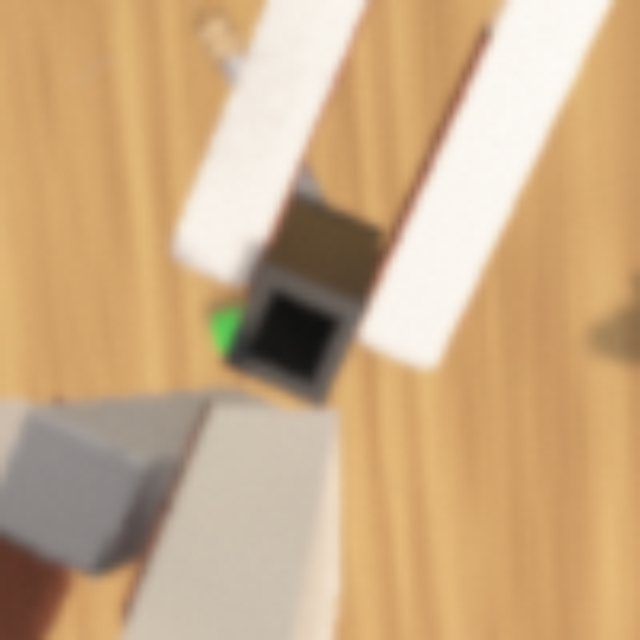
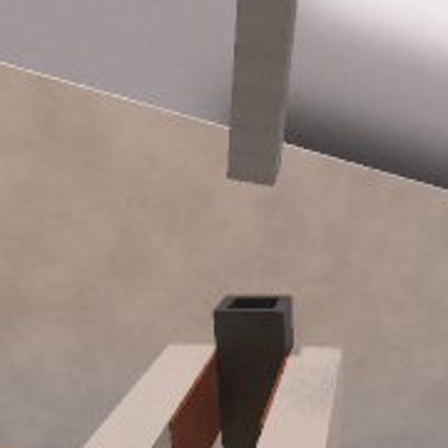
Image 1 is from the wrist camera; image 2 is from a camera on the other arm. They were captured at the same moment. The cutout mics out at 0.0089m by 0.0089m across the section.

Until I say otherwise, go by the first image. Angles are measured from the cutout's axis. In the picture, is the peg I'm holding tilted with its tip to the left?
No
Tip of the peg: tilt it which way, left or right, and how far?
8.0° to the left
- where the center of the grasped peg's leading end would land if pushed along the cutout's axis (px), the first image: [275, 374]
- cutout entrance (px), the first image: [293, 337]
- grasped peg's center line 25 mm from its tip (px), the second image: [266, 24]
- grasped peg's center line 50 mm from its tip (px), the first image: [155, 467]
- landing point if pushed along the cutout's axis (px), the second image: [258, 297]
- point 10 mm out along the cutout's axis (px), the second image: [251, 250]
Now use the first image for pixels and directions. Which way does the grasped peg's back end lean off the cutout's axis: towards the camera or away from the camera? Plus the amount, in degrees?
towards, 15.3°
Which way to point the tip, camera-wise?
Toward the camera.
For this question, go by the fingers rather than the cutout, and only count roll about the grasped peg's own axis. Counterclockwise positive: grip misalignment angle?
-22.8°
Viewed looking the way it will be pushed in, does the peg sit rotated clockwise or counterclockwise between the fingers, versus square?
clockwise
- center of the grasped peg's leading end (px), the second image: [253, 176]
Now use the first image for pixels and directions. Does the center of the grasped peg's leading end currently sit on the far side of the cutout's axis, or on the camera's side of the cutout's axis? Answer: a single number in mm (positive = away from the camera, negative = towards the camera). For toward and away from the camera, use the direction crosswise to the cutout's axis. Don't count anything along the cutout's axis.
5.0
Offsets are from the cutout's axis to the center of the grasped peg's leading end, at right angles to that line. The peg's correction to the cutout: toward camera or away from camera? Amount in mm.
Toward camera, 5.0 mm.
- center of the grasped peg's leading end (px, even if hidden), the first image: [255, 440]
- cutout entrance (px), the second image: [254, 302]
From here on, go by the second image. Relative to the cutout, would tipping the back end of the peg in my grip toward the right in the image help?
No
